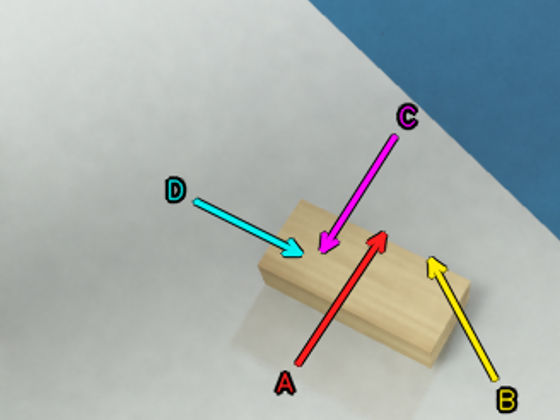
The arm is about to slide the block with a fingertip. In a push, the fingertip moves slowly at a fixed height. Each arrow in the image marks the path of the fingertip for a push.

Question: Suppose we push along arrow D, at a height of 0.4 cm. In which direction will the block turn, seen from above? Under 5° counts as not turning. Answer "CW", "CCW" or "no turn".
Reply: no turn

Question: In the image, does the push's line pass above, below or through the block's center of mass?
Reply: Through it

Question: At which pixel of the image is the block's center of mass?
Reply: (365, 282)

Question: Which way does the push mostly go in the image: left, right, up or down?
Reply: right

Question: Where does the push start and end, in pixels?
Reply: From (196, 201) to (299, 253)
